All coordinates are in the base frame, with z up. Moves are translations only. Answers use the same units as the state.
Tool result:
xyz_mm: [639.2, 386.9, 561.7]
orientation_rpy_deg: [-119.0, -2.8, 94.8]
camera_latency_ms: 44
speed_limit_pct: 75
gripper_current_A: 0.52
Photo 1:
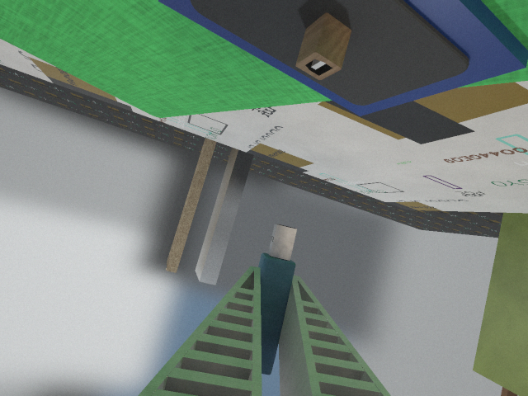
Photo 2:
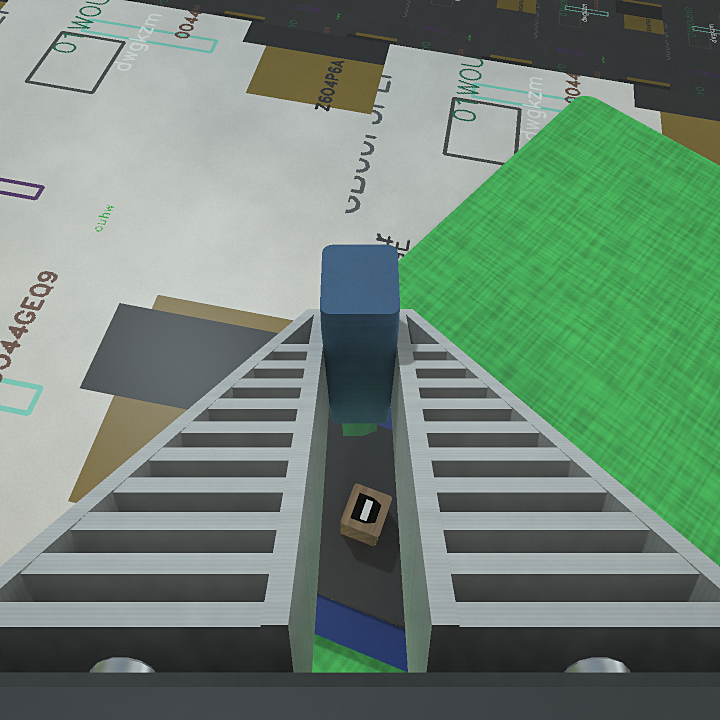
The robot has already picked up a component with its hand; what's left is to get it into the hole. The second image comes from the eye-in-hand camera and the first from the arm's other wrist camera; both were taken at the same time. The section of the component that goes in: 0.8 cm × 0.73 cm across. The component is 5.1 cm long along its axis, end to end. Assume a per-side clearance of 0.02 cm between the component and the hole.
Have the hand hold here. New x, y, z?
[639.2, 386.9, 561.7]
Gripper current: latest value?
0.52 A
